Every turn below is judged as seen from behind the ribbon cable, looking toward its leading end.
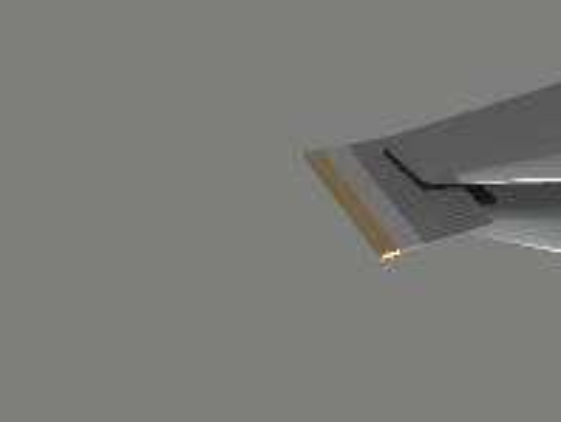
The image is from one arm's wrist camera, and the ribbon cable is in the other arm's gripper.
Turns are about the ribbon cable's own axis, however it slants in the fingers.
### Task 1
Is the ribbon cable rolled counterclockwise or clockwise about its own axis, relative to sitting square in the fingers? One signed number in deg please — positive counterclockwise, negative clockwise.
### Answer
11
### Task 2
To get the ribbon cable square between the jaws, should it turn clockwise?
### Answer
Yes
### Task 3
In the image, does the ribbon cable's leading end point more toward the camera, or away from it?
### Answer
Toward
